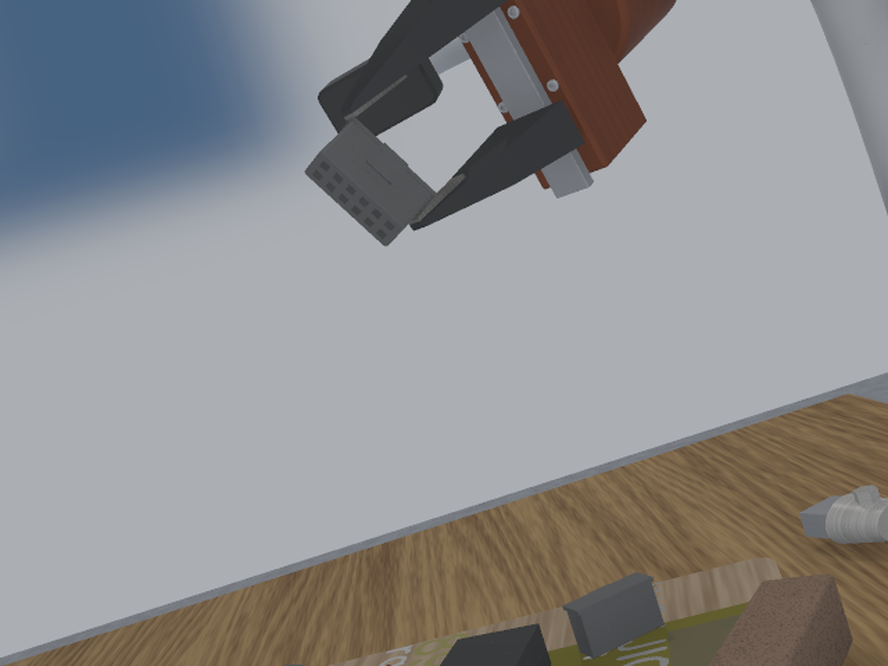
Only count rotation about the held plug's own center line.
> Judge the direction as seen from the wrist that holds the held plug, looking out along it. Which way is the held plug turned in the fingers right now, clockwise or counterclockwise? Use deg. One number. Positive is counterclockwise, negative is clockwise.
-18.1
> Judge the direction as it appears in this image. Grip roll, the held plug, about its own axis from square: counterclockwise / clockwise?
Counterclockwise
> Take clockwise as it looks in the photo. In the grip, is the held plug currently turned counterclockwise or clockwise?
Counterclockwise
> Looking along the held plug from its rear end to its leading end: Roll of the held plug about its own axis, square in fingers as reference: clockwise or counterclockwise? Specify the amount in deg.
Clockwise, 18.1 deg
